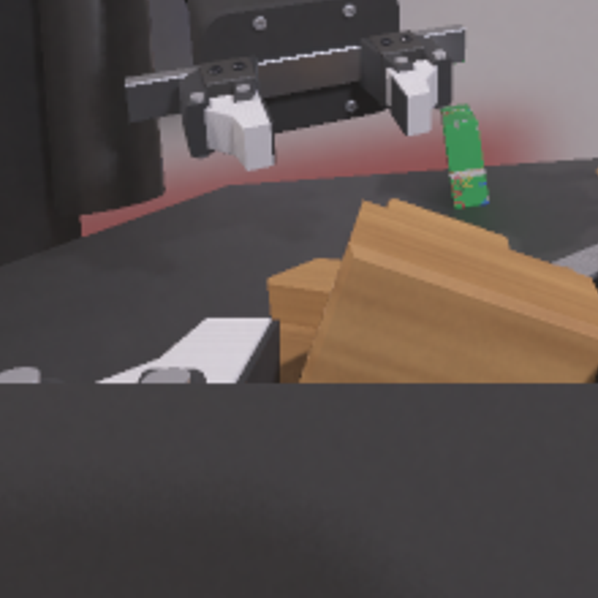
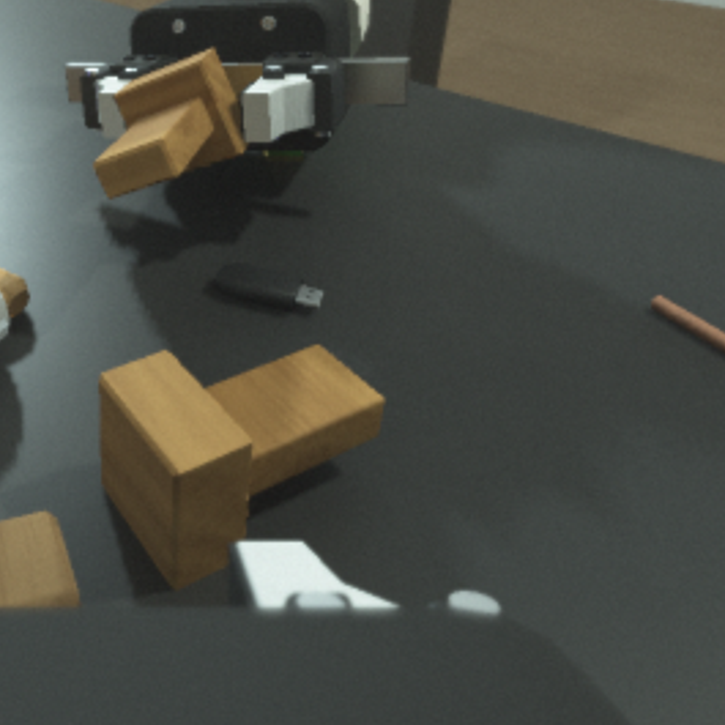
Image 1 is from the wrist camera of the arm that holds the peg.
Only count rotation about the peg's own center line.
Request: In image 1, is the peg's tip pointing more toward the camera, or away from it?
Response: Away
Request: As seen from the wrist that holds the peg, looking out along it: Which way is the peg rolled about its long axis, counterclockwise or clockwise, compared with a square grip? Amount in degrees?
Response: Clockwise, 20°
